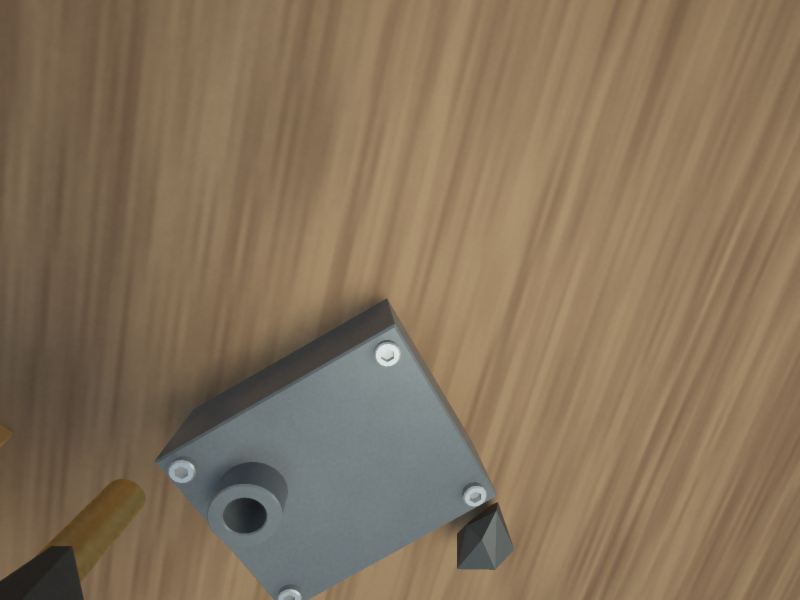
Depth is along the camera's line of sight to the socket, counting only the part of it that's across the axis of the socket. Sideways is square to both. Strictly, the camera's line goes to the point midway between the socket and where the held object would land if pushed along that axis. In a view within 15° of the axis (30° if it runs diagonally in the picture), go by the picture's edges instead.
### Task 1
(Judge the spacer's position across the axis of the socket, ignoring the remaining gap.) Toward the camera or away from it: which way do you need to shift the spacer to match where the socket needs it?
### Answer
Away
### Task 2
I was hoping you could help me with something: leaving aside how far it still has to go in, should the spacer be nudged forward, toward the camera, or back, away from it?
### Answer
back
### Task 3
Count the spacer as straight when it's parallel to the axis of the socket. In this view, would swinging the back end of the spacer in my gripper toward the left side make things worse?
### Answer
Yes
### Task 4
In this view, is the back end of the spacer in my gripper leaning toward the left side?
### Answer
Yes
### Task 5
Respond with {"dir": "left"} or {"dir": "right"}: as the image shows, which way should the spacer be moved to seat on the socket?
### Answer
{"dir": "right"}
